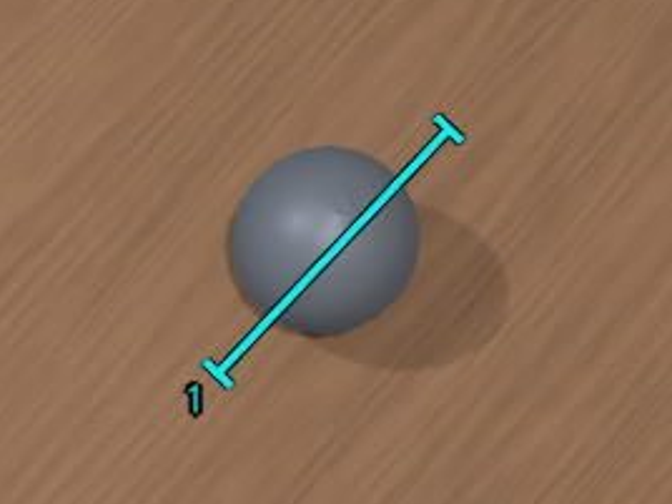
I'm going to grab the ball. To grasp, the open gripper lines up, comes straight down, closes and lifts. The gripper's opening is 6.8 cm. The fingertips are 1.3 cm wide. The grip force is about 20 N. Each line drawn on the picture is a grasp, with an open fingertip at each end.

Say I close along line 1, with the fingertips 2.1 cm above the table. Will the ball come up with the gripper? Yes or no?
Yes
